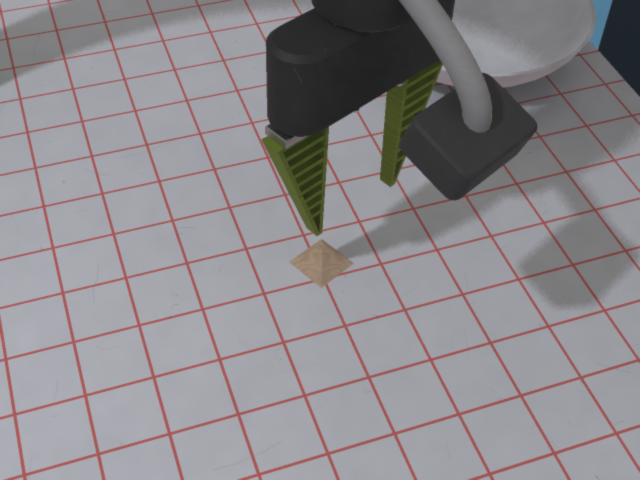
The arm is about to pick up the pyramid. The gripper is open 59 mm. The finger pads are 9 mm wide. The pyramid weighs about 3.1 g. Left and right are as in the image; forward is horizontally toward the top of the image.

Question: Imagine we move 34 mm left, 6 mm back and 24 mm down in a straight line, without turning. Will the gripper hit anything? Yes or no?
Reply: No
